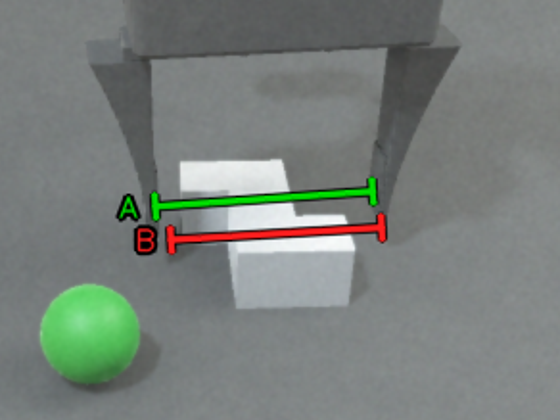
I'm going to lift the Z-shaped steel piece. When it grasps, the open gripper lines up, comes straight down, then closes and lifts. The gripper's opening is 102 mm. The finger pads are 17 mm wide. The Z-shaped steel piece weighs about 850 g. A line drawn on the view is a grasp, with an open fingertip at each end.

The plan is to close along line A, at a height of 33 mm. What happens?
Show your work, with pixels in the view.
Open fingertips: (155, 206) and (372, 191)
Way in: clear.
Between the pads: nothing. They close 3 mm short of it.
Answer: The fingers miss it, and close on air.
